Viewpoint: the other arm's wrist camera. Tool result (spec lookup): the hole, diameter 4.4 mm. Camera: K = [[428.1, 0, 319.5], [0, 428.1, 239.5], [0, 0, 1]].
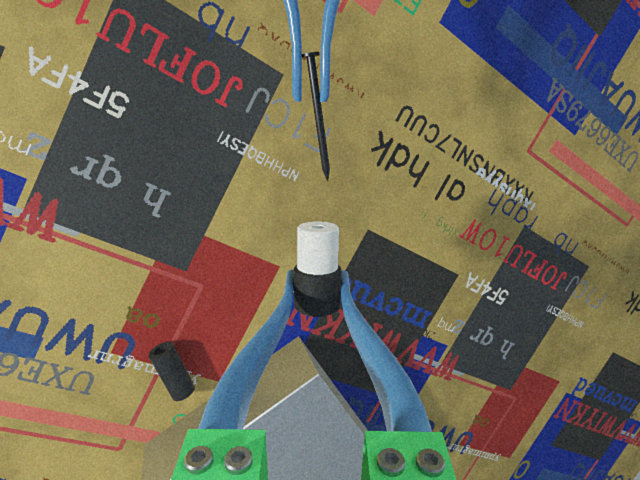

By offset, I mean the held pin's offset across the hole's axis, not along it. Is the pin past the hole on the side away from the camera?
Yes
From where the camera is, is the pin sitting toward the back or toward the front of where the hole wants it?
back
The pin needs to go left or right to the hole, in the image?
Left
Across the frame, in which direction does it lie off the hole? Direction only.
right
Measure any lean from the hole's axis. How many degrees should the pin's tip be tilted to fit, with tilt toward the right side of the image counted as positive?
-9°
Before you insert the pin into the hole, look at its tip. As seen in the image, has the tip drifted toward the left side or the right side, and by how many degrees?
The right side, 9 degrees
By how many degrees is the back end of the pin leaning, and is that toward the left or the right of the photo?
9°, toward the left.
